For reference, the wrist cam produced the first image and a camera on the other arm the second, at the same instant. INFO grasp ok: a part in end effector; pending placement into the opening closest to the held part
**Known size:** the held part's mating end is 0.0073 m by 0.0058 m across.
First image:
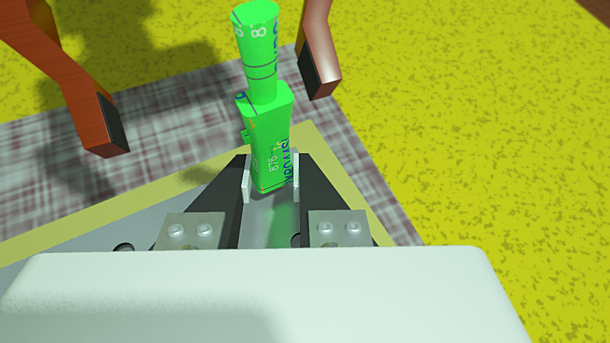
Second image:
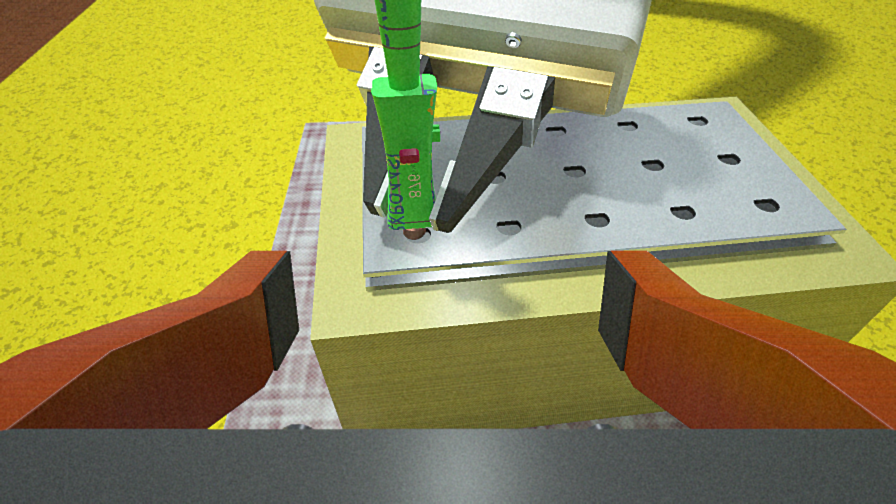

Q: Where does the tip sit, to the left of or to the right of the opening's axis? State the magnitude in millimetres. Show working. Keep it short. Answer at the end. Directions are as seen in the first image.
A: Tip at (274, 185), opening at (271, 188)
Gap along the axis ≈ 1.0 mm
Pushed straight in, it lands at (274, 186)
Its miss has a component of 3.0 px to the right
Scale that way ≈ 2.47 px/mm
Offset = 3.0 / 2.47 = 1.2 mm
=> Right, 1.2 mm

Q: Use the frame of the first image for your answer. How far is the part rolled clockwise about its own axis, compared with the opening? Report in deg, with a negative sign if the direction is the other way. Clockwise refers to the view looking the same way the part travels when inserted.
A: +1

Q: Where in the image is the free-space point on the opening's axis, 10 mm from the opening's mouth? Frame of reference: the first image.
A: (270, 175)

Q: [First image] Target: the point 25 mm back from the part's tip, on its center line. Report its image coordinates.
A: (270, 150)

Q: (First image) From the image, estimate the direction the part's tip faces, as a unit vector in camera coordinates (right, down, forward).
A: [-0.01, 0.53, 0.85]

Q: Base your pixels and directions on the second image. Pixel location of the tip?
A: (414, 232)

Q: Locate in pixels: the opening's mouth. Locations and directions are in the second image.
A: (418, 234)

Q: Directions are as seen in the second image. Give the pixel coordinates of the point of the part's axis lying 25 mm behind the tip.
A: (410, 170)

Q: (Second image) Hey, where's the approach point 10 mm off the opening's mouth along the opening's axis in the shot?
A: (416, 211)

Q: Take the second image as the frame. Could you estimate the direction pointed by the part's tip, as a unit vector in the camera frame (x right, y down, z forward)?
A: [0.00, 0.68, 0.73]

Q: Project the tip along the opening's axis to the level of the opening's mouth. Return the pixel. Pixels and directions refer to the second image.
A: (414, 234)
